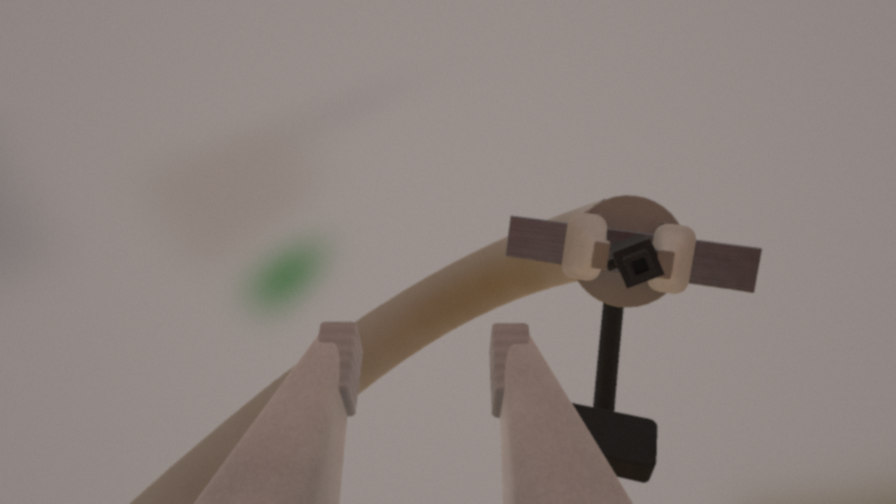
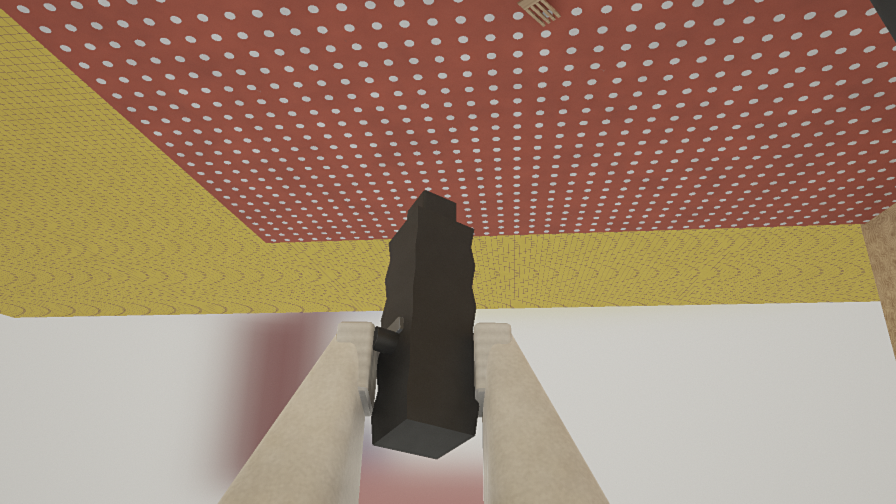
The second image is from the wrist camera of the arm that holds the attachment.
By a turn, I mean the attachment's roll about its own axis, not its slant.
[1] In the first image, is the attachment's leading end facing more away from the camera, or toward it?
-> Toward

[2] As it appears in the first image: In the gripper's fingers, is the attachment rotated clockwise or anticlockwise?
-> Anticlockwise

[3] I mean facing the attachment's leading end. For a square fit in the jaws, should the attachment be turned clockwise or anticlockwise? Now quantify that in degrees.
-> Clockwise, 31°
